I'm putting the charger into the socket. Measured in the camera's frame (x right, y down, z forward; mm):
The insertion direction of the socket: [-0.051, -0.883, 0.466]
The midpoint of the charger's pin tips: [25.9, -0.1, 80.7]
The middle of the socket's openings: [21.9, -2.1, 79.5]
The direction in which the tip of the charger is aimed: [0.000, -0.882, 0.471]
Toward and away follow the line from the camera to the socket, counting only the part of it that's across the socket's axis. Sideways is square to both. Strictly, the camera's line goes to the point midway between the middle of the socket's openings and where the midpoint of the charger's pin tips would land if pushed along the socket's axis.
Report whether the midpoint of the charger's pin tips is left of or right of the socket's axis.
Right

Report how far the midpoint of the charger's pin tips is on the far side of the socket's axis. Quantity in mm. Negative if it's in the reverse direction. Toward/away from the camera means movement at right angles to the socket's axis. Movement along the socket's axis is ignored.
3.1

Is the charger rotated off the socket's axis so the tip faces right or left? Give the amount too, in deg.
3 degrees right

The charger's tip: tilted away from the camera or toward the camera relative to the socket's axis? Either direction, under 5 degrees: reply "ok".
ok
